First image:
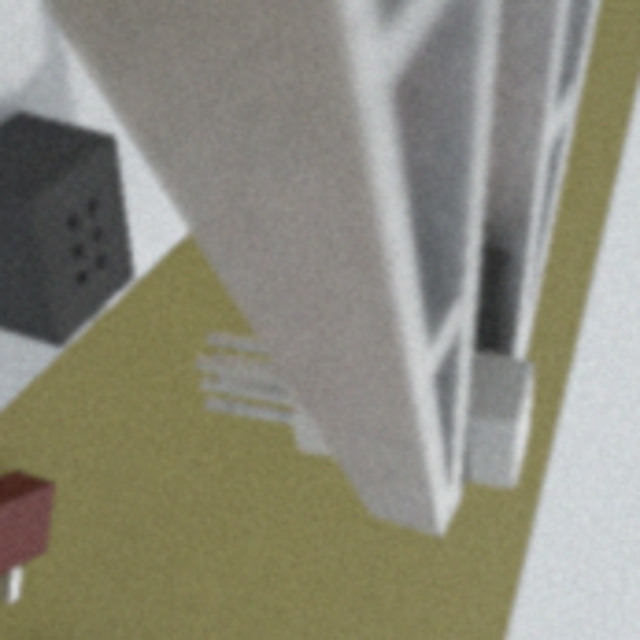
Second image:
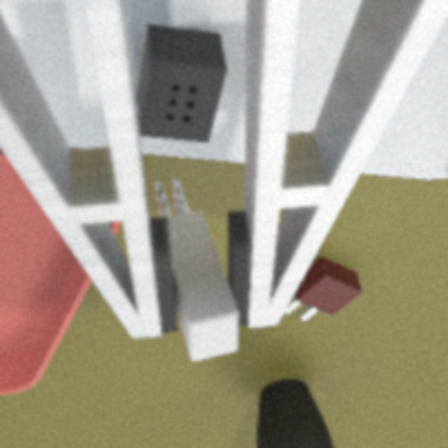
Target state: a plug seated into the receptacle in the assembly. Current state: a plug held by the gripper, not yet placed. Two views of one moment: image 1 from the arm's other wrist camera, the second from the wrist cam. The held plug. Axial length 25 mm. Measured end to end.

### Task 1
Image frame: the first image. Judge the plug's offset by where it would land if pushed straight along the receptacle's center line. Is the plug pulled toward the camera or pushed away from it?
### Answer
pushed
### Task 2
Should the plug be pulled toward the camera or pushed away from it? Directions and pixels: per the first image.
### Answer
pulled
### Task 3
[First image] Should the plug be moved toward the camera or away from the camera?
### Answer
toward the camera
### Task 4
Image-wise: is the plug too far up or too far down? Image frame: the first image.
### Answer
Too far down
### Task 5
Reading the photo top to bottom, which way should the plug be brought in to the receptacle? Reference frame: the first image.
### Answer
Toward the top
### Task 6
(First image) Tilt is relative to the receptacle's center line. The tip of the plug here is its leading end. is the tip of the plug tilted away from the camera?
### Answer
no
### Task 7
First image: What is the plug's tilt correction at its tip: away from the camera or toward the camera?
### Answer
The tip needs 7° away from the camera.
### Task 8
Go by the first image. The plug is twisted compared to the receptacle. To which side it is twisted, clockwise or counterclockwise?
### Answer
Counterclockwise
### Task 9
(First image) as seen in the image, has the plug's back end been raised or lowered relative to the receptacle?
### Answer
it's been raised.
